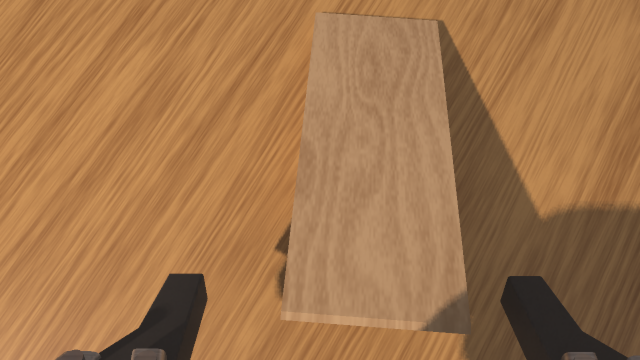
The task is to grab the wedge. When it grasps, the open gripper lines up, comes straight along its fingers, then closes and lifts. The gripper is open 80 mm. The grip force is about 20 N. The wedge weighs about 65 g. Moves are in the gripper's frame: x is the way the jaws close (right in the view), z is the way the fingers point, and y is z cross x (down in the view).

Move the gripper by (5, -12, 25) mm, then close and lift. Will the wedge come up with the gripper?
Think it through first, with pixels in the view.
Open fingertips: (235, 199) and (500, 201)
Their height above the table: 20 mm
Way in: clear.
The fingers overlap it by 30 mm from their tips.
Width at the pads: 47 mm
Once gripped, the pads press on it about 5° from head-on.
Weight: about 65 g
Center of mass: (370, 191)
The pads can hold that.
Answer: Yes
